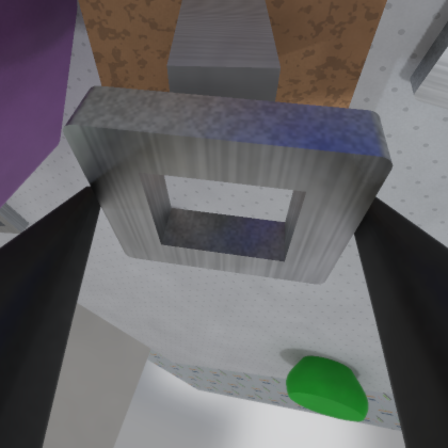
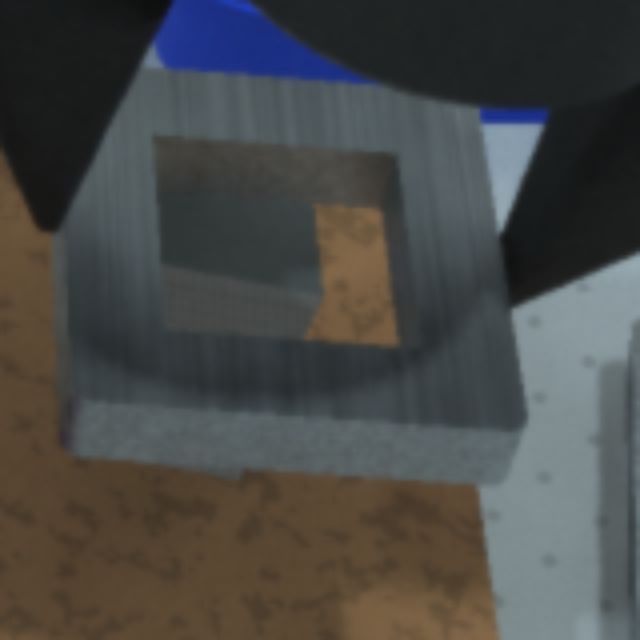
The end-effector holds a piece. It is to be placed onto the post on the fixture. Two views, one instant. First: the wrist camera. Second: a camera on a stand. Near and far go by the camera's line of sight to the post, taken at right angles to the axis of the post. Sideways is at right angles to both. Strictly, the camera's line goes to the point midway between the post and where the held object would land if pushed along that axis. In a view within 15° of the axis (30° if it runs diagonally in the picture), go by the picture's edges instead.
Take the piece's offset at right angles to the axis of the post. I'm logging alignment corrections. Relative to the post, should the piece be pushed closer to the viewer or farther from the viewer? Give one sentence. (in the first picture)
It should be pushed closer to the viewer.
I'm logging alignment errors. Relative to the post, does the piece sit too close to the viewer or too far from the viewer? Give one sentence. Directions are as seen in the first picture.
It sits too far from the viewer.
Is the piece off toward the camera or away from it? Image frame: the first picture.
away
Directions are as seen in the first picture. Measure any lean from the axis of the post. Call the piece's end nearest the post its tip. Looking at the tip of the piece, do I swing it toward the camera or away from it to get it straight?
Away
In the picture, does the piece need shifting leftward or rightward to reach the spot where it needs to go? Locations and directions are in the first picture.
It needs shifting leftward.
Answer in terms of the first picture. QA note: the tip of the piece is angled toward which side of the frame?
Right
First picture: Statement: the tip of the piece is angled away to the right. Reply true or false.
true
